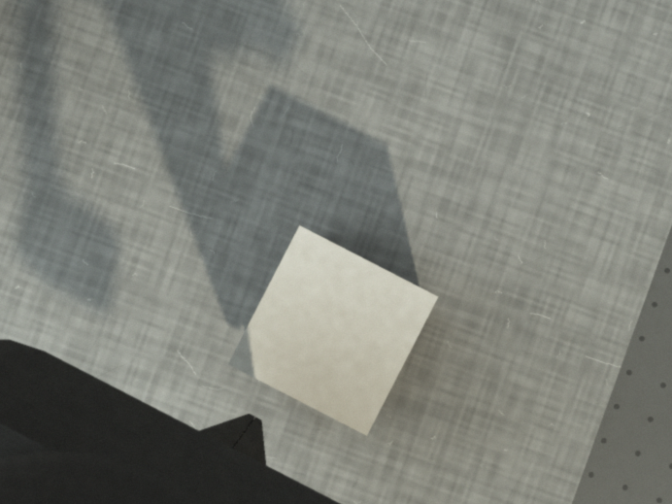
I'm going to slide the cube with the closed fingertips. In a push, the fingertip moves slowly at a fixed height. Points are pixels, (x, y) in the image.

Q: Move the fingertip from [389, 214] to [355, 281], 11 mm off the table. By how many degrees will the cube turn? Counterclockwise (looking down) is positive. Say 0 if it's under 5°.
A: 0
